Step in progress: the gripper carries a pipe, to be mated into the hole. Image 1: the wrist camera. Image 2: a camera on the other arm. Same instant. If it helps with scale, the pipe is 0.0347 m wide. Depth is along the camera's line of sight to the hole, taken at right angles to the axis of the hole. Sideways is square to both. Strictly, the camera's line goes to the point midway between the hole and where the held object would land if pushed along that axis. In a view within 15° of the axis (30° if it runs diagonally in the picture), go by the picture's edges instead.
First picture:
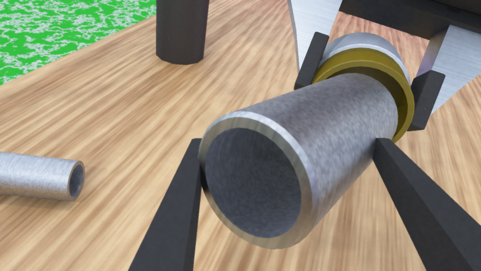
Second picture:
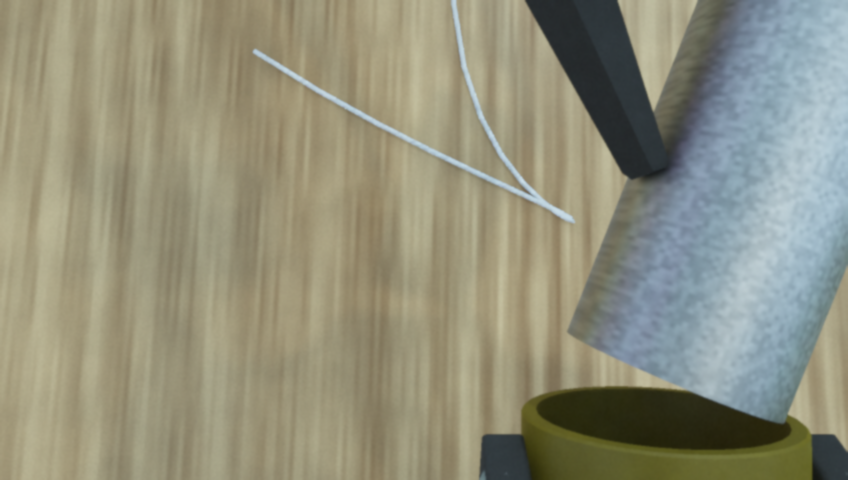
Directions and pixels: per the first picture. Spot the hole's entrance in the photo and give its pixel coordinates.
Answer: (356, 111)
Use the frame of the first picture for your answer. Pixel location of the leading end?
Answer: (351, 116)
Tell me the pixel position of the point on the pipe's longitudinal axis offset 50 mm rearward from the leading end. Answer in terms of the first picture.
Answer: (291, 156)
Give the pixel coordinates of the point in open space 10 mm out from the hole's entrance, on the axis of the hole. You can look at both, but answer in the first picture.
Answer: (357, 121)
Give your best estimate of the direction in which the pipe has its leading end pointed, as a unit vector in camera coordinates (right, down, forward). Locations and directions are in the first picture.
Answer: [0.60, -0.27, 0.75]
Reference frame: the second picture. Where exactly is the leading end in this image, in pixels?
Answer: (668, 373)
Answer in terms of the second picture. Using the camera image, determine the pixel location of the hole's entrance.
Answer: (655, 413)
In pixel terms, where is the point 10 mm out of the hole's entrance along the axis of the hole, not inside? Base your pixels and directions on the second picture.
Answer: (655, 351)
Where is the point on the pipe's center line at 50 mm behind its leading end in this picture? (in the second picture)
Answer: (783, 85)
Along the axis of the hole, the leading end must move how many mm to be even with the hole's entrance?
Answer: 6.5 mm
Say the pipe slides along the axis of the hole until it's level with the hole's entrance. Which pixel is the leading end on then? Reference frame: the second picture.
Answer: (668, 412)
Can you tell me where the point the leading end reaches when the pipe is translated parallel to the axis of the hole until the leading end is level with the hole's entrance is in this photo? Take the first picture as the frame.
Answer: (351, 110)
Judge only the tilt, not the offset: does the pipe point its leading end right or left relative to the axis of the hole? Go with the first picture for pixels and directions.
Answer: Right
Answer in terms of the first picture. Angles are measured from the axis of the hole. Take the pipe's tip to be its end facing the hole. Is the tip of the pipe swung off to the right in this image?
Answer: Yes.
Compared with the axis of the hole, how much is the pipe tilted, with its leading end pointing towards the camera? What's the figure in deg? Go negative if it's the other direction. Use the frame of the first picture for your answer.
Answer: -11
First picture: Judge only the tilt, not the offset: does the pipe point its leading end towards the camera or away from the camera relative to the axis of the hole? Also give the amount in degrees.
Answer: Away, 11 degrees
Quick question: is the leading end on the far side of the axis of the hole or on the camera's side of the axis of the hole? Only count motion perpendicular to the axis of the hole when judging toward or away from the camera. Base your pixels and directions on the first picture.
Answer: Camera's side
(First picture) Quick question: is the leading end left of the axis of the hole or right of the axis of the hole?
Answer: Left
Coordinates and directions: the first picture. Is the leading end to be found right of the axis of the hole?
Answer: No
